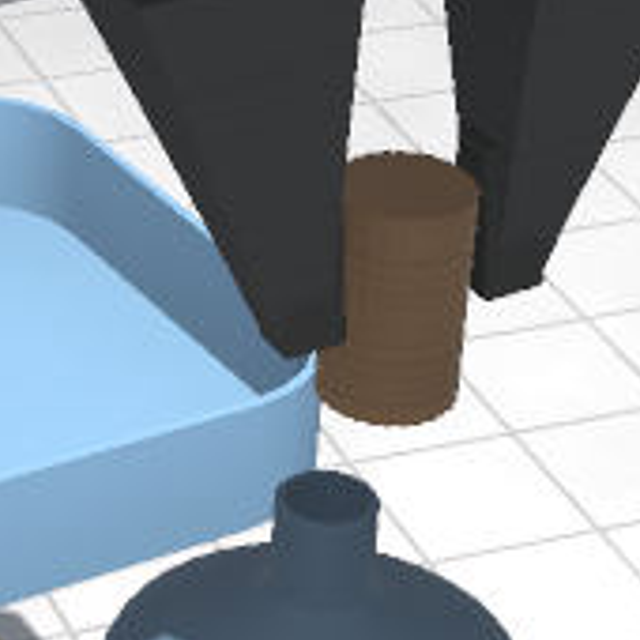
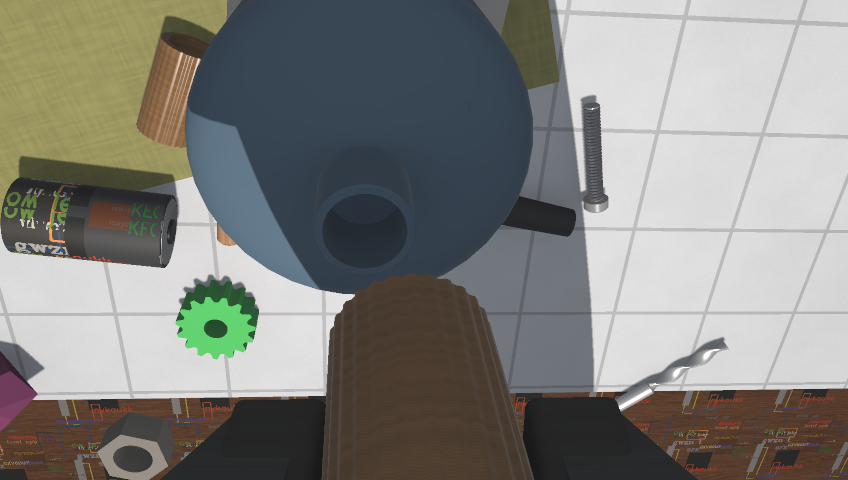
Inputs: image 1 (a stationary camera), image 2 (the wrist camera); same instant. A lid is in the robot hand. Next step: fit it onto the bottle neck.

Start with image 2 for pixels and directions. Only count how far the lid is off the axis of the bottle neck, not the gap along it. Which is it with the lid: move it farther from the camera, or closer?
Move it closer to the camera, 5 mm.
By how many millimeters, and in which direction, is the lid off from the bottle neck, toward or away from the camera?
5 mm away from the camera
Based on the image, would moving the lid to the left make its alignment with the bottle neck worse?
No
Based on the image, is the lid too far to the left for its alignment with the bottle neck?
No
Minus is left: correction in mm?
-5 mm
